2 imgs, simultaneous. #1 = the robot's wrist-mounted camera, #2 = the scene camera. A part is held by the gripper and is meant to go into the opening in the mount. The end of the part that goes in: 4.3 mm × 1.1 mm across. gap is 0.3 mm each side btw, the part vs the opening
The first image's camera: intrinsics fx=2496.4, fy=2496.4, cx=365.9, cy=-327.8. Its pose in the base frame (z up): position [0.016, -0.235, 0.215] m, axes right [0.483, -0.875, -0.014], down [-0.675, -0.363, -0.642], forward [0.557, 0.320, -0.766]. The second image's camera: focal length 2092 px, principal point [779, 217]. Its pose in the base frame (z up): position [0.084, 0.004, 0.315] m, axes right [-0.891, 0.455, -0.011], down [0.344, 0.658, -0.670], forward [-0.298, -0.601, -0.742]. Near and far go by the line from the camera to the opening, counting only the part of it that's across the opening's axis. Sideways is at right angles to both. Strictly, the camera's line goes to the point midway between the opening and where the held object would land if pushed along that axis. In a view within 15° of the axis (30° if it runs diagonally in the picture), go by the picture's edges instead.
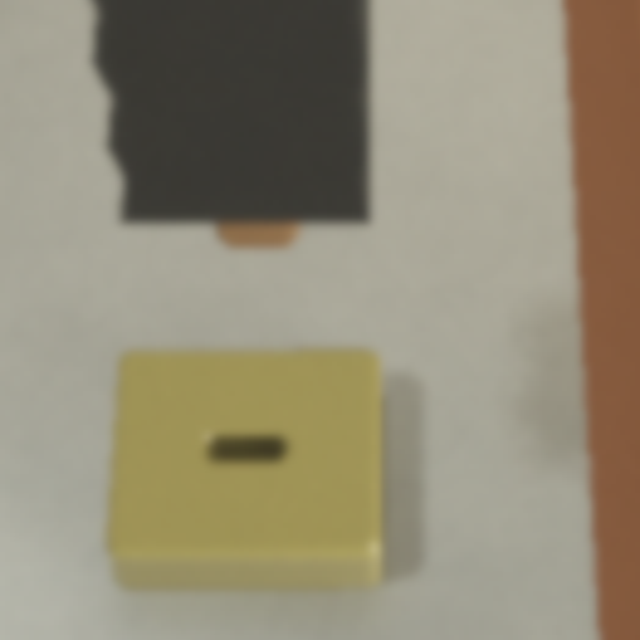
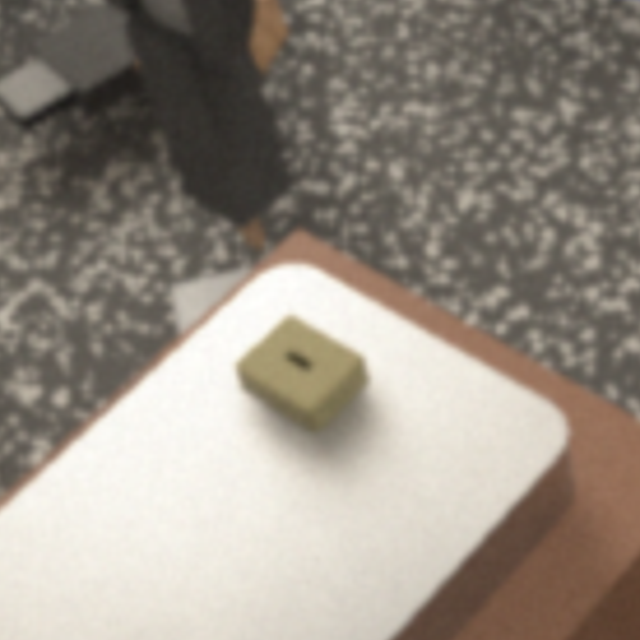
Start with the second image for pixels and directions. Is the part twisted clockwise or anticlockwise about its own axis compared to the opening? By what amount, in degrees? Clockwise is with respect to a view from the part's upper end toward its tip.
0°

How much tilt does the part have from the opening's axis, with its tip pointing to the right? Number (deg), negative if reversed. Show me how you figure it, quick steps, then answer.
Tip at [254, 243]
30 mm back along its center line: [205, 88]
If it were straight, that would be at [208, 87]
The difference has a component of 2.9 px to the left
At about 8.11 px/mm, that's 2.9 / 8.11 = 0.4 mm
Its upper end leans asin(0.4 / 30) = 1° that way, so its tip points to the right
Answer: +1

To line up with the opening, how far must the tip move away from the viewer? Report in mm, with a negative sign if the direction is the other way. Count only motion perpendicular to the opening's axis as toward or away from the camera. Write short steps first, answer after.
The second image: tip at [254, 243], opening at [298, 360]
The first image: tip at [258, 242], opening at [245, 446]
Let g be the gap along the axis, d the offset away from the second image's camera, and s the offset to the right in the second image
s ≈ -1.3 mm
In the second image it looks 17.1 mm out along the axis: 0.65 g + 0.76 d = 17.1
In the first image it looks 9.7 mm out along the axis: 0.39 g - 0.63 d - 0.67 s = 9.7
Solving: g = 24.8 mm, d = 1.3 mm
Answer: -1.3

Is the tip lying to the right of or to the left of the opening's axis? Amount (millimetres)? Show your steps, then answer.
Tip at [254, 243], opening at [298, 360]
Gap along the axis ≈ 24.8 mm
Pushed straight in, it lands at [287, 355]
Its miss has a component of 9.0 px to the left
Scale that way ≈ 7.03 px/mm
Offset = 9.0 / 7.03 = 1.3 mm
Answer: 1.3 mm left
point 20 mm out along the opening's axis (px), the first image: [226, 290]
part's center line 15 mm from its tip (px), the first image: [245, 86]
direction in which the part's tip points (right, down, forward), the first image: [0.01, 0.65, 0.76]
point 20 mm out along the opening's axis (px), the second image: [272, 271]
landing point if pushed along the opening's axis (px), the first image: [278, 442]
